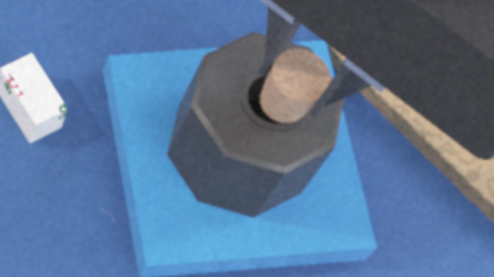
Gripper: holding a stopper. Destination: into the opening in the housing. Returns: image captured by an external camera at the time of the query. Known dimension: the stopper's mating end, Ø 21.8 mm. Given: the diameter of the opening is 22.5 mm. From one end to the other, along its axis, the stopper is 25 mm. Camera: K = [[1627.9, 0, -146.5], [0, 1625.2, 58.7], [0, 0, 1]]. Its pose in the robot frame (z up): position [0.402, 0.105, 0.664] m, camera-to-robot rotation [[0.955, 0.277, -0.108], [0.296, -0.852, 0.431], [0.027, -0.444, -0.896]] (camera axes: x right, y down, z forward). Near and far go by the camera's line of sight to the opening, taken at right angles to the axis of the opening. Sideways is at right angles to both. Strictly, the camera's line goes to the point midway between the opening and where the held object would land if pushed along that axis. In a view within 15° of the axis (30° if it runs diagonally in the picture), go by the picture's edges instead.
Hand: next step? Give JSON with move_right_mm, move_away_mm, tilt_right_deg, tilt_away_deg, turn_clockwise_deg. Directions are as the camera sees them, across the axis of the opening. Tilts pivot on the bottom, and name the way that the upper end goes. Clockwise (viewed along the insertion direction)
{"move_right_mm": -3.3, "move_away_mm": 0.7, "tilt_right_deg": -1, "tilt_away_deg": 0, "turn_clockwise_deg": 0}

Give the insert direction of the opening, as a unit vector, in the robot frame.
[0.00, 0.00, -1.00]

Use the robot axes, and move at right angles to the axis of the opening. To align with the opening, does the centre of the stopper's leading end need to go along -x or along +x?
-x

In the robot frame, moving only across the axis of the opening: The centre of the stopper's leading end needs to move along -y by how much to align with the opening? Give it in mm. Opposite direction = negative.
-1.6

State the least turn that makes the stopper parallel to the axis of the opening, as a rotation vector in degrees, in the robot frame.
[0, -1, 0]

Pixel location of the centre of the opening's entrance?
(275, 99)

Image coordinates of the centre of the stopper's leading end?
(283, 101)

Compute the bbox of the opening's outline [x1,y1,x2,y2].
[247, 74, 302, 124]

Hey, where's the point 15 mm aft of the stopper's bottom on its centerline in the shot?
(293, 86)

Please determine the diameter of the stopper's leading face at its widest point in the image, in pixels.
47 px

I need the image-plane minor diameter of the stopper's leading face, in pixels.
40 px

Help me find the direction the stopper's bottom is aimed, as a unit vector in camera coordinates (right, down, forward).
[-0.05, 0.44, 0.90]

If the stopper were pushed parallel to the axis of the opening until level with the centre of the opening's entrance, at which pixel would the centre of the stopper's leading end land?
(281, 104)

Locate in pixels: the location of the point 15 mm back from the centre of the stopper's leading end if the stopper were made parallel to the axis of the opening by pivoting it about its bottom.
(293, 86)
